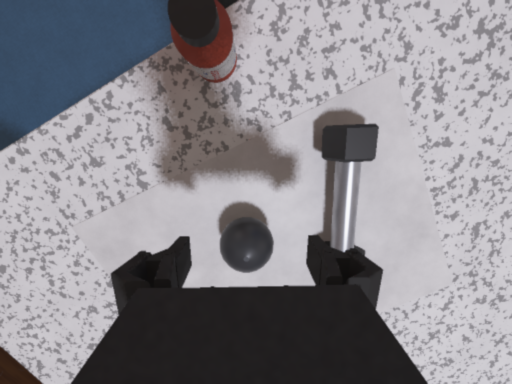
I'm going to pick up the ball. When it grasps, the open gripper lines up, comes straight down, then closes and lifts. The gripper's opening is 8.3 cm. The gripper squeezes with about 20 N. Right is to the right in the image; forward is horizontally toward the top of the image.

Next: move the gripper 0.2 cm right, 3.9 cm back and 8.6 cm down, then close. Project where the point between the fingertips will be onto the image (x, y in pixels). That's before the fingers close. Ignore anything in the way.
(251, 241)

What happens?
It's held firmly, and lifts cleanly.

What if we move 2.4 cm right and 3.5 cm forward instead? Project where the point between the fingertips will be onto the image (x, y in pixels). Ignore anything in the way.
(284, 204)

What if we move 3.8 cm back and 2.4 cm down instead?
(249, 275)
